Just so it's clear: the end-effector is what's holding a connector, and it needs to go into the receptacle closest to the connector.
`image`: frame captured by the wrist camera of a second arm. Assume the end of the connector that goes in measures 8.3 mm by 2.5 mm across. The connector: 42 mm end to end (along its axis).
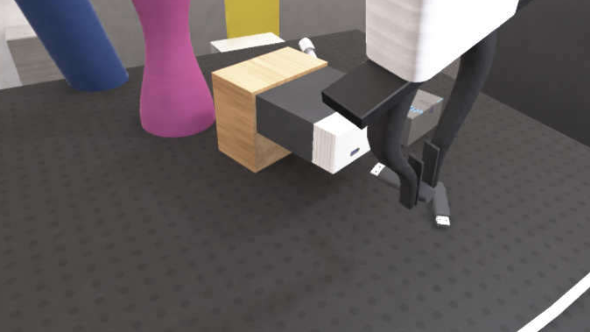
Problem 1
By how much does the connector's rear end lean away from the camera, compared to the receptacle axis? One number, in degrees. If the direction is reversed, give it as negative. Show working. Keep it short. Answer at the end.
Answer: If it were straight, the connector would be seen about 65° from end-on
It's seen about 51° from end-on
Its rear end leans 65 - 51 = 14° towards the camera, so its tip points away from the camera
Answer: -14
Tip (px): (374, 168)
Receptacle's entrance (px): (354, 151)
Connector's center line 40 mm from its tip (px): (427, 194)
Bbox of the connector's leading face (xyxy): [370, 162, 379, 173]
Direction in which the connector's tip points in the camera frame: [-0.62, -0.32, 0.72]
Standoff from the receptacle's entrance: 16.4 mm
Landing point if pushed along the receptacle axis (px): (353, 157)
